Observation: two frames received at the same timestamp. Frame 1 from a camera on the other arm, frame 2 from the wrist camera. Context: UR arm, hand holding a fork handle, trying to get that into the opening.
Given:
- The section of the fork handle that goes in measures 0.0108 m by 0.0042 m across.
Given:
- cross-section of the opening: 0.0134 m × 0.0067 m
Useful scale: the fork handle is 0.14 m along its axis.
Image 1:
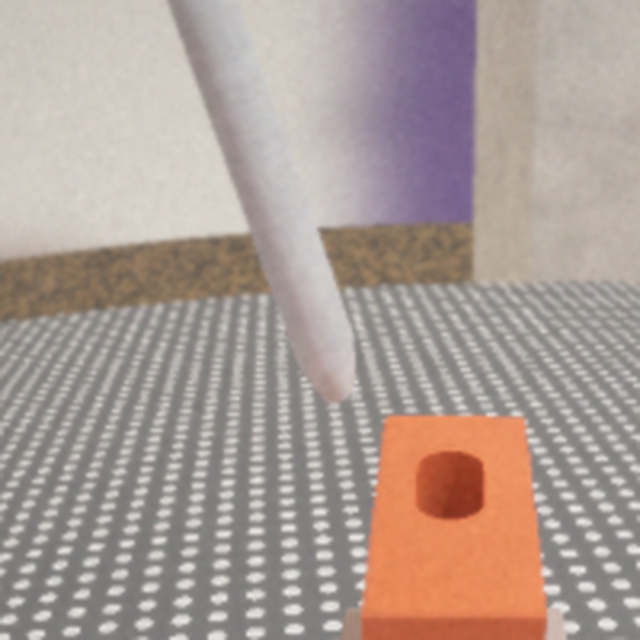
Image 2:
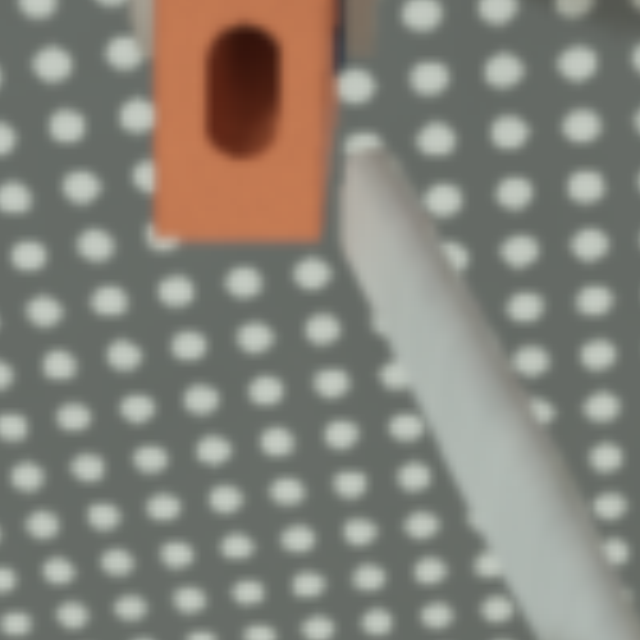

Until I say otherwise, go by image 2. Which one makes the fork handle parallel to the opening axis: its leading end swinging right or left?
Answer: right
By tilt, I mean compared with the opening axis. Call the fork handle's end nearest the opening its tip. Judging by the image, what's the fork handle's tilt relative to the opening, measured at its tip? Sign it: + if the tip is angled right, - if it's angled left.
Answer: -16°
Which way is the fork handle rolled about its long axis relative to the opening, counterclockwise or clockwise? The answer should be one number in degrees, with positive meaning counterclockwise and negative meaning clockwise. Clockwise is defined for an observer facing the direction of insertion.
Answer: -2
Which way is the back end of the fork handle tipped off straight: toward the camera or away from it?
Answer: The back end is tipped away from the camera.
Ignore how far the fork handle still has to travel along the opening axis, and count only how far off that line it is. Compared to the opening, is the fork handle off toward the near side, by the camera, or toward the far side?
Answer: Toward the far side, 3.9 mm.
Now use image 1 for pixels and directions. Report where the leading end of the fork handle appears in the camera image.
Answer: [341, 389]
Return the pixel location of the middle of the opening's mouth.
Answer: [450, 483]
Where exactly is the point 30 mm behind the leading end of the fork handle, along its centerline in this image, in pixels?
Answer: [240, 104]
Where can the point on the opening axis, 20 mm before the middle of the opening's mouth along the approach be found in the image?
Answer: [451, 292]
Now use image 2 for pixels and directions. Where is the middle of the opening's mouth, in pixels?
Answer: [243, 92]
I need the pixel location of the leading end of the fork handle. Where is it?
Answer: [358, 182]
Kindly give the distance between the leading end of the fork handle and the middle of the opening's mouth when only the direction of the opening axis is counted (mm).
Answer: 7.8 mm
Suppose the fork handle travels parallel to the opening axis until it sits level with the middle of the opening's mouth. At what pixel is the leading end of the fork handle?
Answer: [361, 147]
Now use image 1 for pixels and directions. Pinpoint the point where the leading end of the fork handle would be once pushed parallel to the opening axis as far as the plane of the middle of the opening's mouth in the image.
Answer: [345, 458]
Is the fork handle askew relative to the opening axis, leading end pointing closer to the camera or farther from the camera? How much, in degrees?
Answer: closer, 5°
